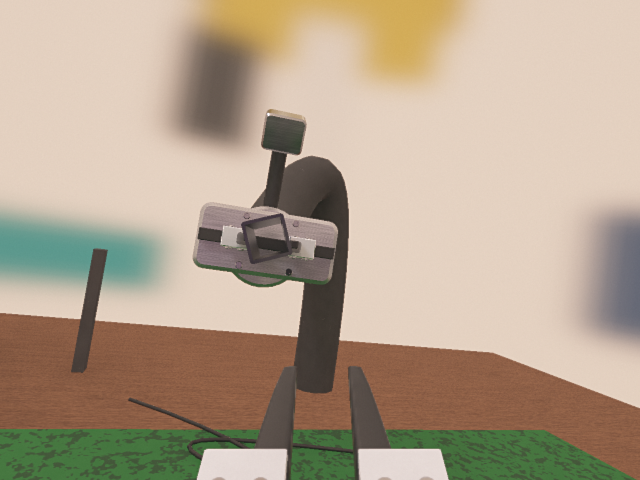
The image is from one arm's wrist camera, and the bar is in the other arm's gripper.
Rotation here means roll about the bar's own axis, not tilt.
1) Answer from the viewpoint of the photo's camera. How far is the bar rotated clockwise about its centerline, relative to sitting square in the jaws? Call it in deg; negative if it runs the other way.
-22.4
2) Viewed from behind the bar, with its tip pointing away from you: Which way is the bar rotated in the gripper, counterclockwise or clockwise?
Clockwise
